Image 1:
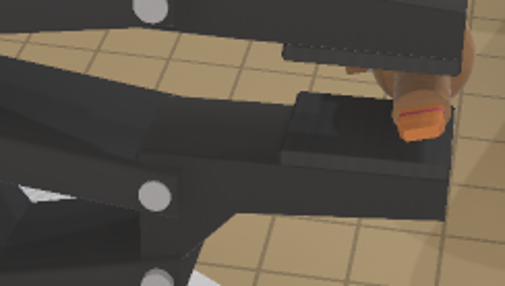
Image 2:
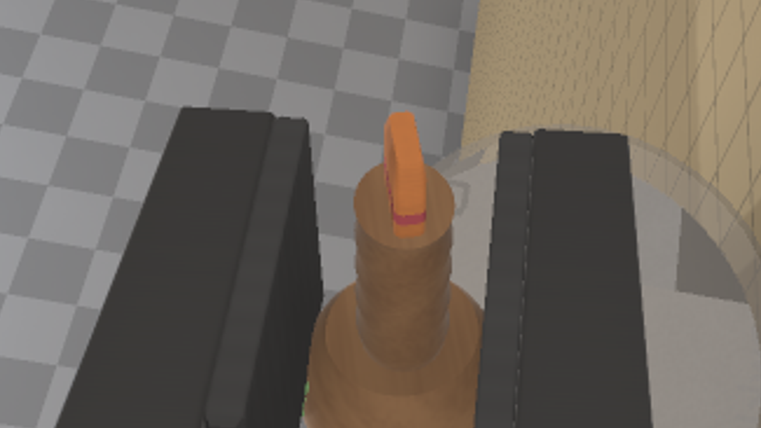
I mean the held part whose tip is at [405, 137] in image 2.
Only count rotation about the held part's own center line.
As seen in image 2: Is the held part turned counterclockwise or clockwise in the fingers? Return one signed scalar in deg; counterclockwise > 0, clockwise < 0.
+14.4
